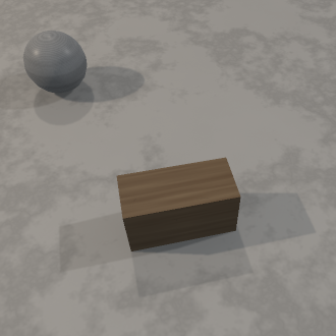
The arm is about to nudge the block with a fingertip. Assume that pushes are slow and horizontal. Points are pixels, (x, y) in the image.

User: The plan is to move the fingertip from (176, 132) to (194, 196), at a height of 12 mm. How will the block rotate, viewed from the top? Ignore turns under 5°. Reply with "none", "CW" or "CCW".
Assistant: CW
